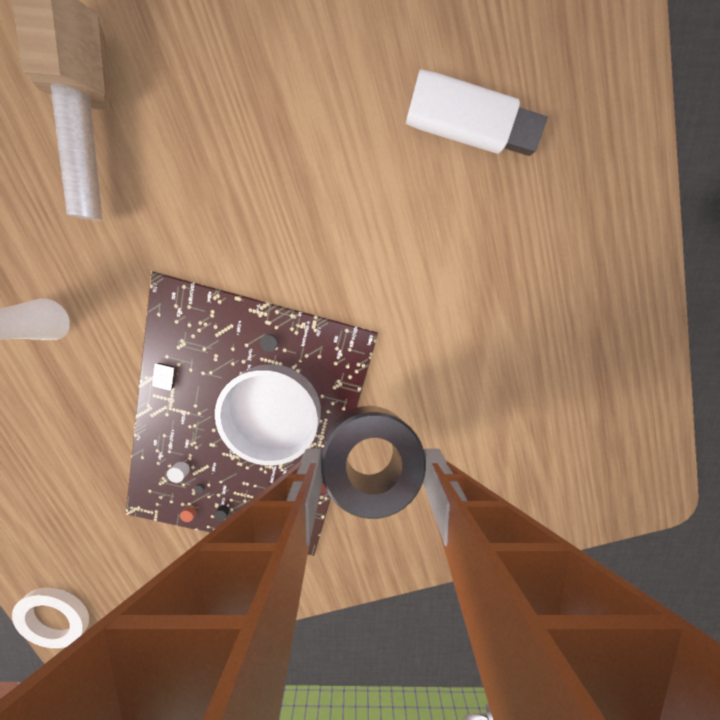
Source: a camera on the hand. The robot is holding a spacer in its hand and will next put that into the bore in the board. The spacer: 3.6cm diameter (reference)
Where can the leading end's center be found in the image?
[369, 450]
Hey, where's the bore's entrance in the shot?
[266, 419]
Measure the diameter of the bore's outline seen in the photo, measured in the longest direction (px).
94 px
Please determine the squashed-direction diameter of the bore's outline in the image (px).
84 px
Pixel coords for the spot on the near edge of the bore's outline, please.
[277, 377]
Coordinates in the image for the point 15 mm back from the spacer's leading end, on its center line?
[372, 461]
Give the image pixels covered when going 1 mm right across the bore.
2.3
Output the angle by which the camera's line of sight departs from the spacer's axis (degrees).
16°
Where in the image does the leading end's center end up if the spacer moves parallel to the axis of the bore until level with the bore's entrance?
[368, 436]
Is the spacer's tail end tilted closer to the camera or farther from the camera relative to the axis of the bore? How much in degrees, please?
Closer, 16°
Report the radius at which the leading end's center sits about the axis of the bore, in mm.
44.9 mm
